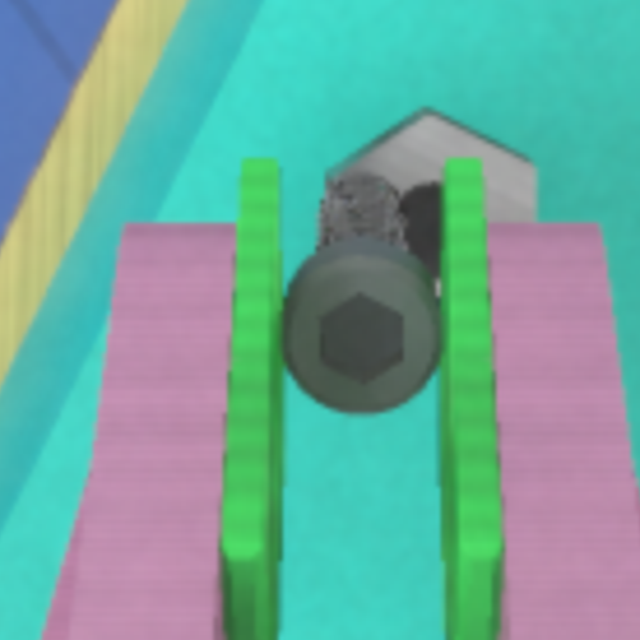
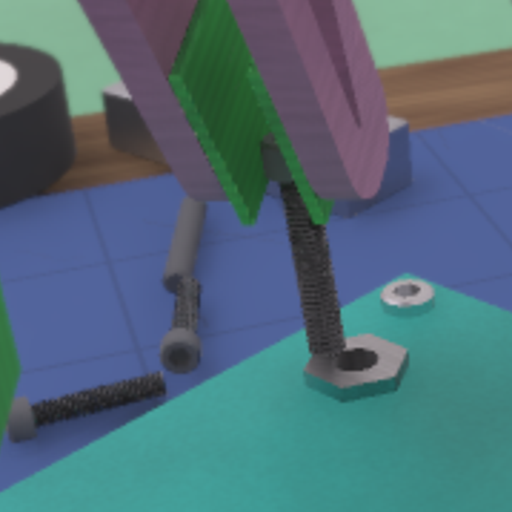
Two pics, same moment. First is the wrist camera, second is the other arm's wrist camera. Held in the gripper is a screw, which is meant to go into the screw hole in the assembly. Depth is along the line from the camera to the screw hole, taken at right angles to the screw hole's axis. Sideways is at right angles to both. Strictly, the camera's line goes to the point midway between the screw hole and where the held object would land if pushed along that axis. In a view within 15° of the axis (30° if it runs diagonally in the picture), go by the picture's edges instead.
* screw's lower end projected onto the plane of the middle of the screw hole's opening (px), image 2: [328, 351]
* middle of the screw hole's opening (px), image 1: [434, 231]
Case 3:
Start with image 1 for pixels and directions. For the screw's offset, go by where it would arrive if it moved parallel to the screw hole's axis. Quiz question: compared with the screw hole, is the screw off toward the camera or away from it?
Toward it
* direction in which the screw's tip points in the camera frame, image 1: [0.00, -0.28, 0.96]
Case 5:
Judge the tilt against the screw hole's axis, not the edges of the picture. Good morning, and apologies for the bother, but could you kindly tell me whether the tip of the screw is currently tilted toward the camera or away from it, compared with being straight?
Away
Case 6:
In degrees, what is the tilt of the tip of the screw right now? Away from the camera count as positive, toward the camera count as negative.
+4.0°
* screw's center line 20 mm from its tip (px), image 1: [361, 318]
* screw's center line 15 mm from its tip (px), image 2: [303, 213]
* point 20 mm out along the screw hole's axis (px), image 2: [338, 179]
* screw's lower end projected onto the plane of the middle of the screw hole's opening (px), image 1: [361, 209]
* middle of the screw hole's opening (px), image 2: [355, 359]
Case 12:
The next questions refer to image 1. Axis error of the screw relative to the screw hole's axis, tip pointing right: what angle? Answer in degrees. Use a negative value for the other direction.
3.7
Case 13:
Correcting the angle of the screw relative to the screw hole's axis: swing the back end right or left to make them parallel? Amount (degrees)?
right, 3.7°
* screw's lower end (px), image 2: [327, 349]
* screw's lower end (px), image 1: [361, 211]
